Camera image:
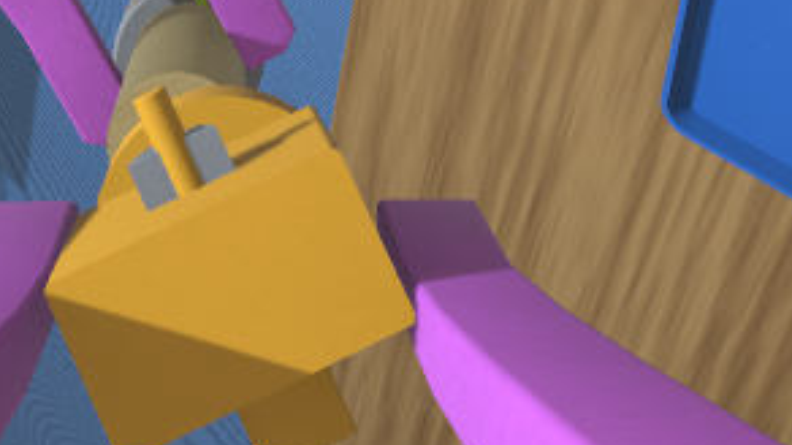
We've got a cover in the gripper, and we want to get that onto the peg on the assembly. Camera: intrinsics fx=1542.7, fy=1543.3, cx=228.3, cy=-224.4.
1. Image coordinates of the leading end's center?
(225, 211)
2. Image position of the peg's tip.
(177, 143)
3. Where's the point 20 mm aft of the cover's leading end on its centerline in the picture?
(228, 261)
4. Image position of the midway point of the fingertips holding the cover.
(227, 220)
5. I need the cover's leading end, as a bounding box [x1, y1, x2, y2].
[101, 85, 349, 338]
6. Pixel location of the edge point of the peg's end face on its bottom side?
(177, 213)
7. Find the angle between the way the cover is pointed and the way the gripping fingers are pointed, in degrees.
6
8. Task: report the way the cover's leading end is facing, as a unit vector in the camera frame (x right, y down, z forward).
[-0.01, 0.09, 1.00]
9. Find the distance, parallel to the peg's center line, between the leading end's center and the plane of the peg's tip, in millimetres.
Can't tell exactly from nearly end-on: roughly 11 to 28 mm. A look from the side would help.
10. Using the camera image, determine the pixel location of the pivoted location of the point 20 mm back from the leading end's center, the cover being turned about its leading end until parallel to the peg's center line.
(225, 288)
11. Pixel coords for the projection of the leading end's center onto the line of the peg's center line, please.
(169, 210)
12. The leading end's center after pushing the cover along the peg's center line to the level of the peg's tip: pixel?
(225, 143)
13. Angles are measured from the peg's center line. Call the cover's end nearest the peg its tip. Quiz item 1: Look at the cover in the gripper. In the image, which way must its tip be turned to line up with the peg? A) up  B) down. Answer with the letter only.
A
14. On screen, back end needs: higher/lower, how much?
Lower, 6°
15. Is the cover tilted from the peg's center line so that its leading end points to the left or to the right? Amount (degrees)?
1° left
